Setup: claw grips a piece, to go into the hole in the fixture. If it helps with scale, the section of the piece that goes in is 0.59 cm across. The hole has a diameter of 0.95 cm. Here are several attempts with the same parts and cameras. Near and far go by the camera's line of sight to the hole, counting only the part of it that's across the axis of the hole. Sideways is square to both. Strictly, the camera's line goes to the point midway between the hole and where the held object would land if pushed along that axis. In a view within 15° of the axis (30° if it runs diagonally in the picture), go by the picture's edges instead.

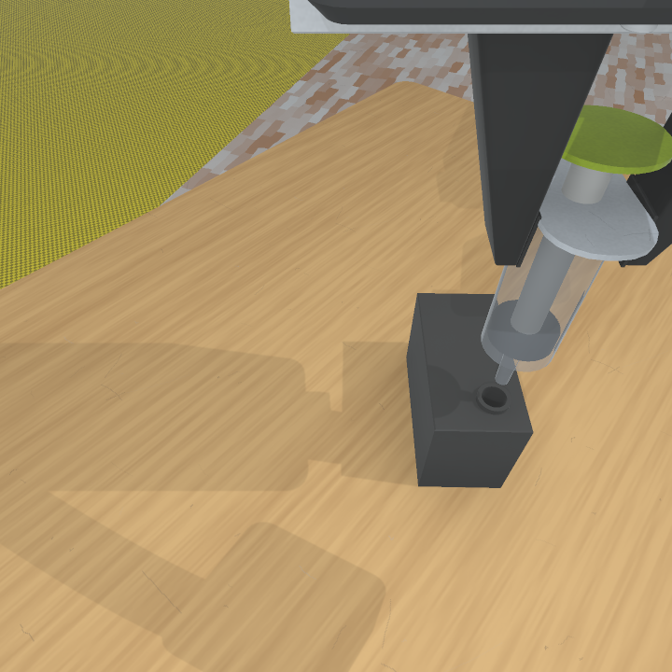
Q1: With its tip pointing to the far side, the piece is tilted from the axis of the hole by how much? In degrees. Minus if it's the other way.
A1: 0
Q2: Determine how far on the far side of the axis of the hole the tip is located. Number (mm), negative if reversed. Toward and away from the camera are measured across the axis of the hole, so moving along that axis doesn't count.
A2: 0.0
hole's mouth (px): [494, 396]
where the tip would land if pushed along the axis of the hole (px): [494, 396]
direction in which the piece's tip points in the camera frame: [0.00, 0.66, 0.75]

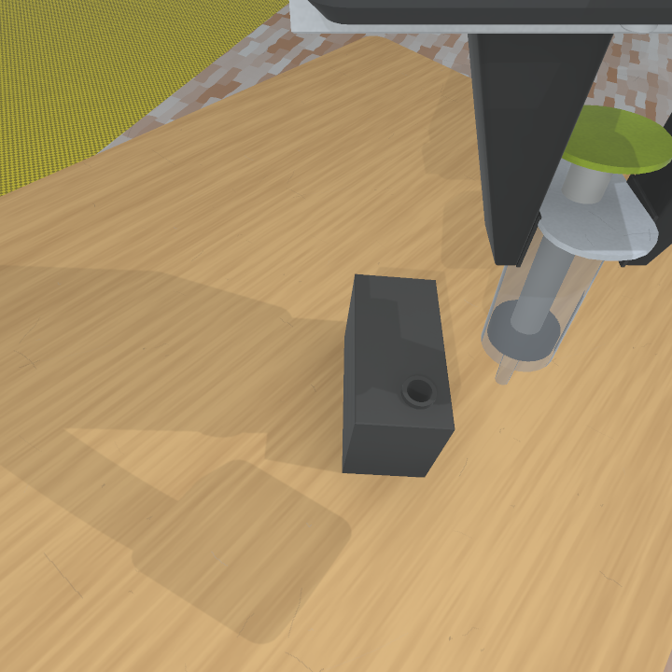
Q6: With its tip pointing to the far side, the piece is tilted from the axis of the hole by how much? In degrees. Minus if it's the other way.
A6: -2
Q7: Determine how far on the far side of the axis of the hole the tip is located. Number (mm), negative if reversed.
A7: 17.0
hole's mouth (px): [419, 390]
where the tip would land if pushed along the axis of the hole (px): [494, 389]
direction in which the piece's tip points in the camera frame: [0.00, 0.66, 0.75]

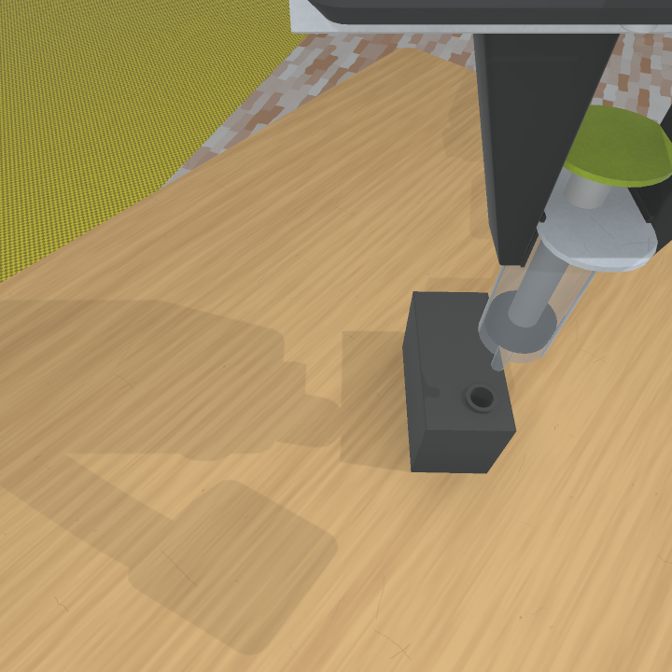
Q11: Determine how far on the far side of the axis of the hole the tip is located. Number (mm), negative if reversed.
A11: -0.1
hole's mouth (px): [481, 397]
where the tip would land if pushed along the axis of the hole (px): [481, 397]
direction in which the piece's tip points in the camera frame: [0.00, 0.58, 0.81]

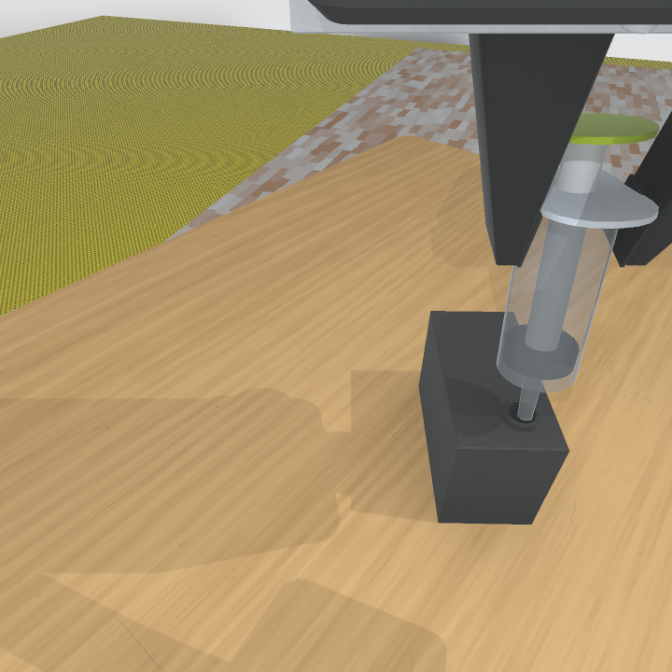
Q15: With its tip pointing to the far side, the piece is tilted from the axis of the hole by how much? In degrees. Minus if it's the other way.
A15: -5
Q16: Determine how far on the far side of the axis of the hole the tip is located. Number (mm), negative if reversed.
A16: -1.8
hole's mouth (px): [522, 412]
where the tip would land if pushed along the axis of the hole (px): [524, 417]
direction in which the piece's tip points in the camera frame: [0.05, 0.83, 0.55]

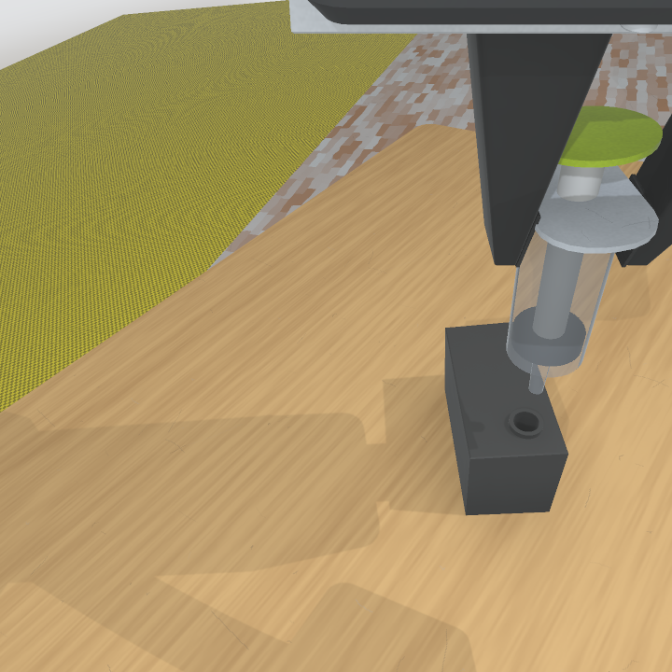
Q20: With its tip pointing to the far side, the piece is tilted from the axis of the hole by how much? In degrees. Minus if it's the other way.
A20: 0
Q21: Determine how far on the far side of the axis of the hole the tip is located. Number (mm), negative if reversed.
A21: -2.4
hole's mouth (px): [526, 421]
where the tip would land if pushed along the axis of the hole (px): [527, 427]
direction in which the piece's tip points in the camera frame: [0.15, 0.70, 0.70]

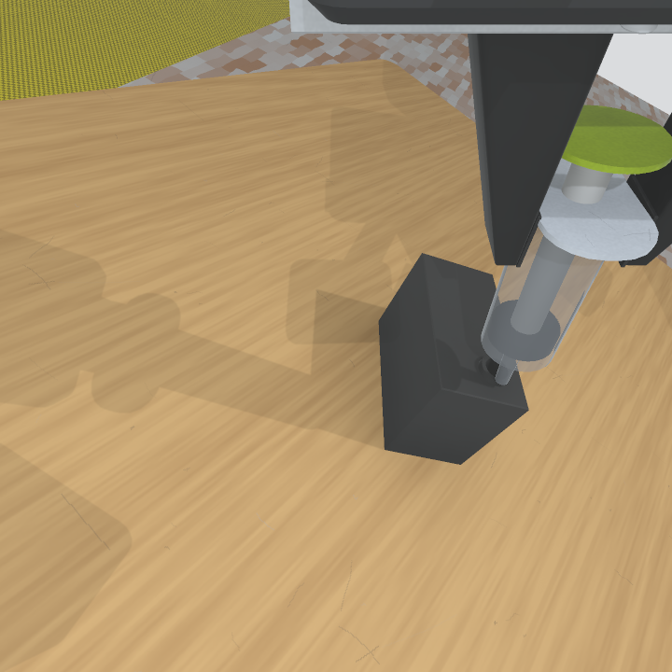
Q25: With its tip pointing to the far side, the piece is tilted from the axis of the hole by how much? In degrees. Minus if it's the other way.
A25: 14
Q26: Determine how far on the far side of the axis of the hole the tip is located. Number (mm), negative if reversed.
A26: -4.1
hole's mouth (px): [497, 368]
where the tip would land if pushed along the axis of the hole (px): [500, 381]
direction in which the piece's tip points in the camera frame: [0.00, 0.66, 0.75]

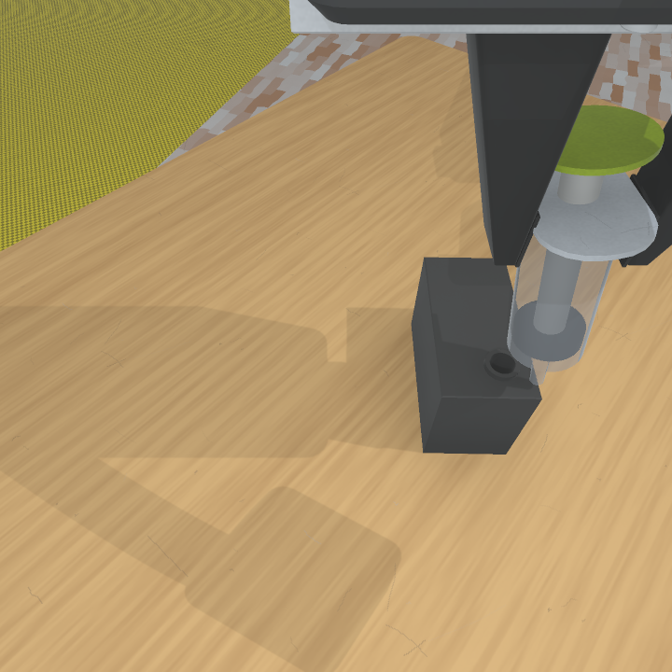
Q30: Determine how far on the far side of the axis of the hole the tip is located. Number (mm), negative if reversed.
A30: -0.9
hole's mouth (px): [502, 363]
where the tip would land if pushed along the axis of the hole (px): [535, 381]
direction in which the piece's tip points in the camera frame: [0.17, 0.66, 0.74]

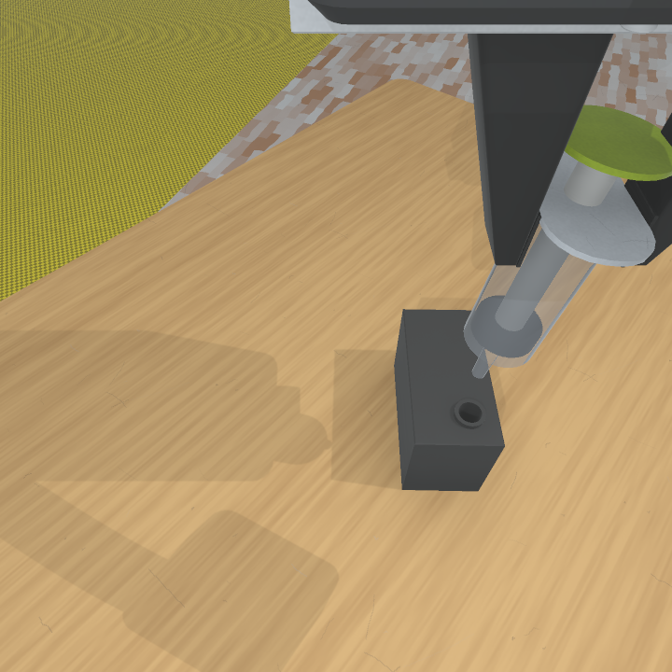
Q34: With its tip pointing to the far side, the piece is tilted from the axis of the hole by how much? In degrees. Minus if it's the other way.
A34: -3
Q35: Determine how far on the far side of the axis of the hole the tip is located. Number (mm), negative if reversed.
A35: -1.9
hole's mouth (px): [470, 412]
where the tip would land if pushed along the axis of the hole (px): [462, 413]
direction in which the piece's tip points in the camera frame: [-0.11, 0.62, 0.78]
